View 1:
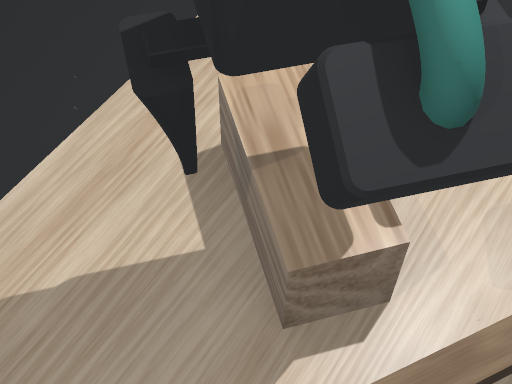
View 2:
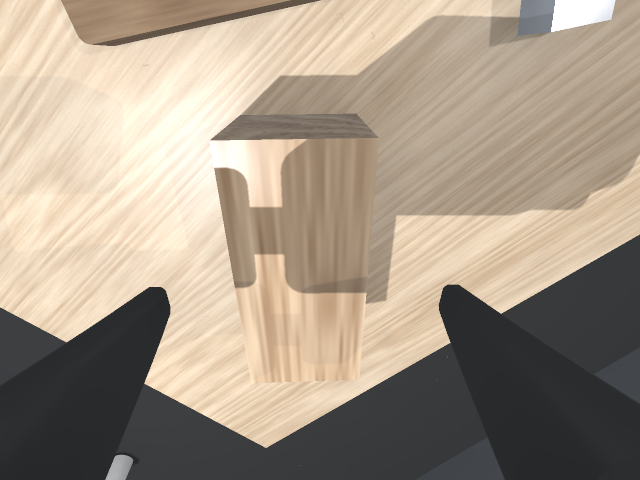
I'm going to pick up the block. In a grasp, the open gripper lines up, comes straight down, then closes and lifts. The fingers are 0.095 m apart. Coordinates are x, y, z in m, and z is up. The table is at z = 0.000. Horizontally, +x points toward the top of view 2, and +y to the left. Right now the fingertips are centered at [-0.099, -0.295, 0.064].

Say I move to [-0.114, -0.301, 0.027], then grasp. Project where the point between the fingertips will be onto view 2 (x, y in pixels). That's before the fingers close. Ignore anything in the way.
[320, 272]

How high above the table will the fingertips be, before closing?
0.027 m

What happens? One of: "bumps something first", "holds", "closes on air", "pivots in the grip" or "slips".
holds
